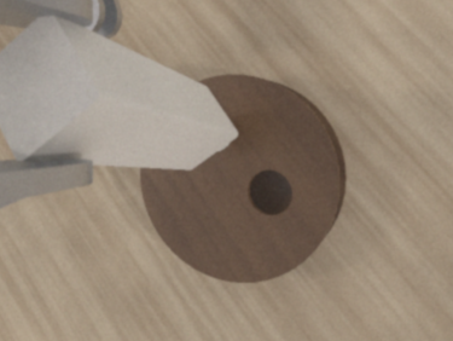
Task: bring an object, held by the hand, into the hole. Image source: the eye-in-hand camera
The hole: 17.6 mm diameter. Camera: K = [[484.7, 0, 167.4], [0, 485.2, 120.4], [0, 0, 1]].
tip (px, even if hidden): (213, 132)
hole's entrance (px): (269, 192)
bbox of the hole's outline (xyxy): [247, 170, 292, 215]
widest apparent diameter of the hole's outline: 47 px
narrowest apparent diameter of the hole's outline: 43 px
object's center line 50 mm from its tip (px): (161, 118)
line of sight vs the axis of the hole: 17°
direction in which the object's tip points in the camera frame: [0.39, 0.10, 0.92]
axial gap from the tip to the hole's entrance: 10 mm
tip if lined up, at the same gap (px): (262, 196)
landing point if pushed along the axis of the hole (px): (223, 131)
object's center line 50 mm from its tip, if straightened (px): (151, 135)
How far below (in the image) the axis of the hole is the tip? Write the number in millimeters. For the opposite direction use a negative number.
-28
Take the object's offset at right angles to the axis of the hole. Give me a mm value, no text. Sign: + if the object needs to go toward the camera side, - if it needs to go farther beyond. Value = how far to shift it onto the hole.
12
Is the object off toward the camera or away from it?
away
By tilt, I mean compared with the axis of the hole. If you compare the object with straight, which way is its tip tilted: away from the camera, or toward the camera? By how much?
Away from the camera, 5 degrees
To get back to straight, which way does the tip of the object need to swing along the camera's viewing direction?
Toward the camera
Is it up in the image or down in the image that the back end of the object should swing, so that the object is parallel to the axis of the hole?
down
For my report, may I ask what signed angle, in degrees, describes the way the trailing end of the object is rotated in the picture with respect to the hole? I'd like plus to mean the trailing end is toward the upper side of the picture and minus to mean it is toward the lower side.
+5°
